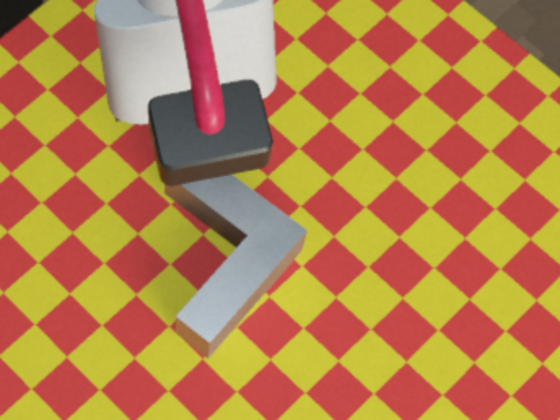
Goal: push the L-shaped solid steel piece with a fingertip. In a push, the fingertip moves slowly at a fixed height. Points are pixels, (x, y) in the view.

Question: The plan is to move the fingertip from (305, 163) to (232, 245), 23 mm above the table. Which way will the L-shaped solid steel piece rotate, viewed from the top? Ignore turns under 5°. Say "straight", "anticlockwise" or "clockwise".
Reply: straight
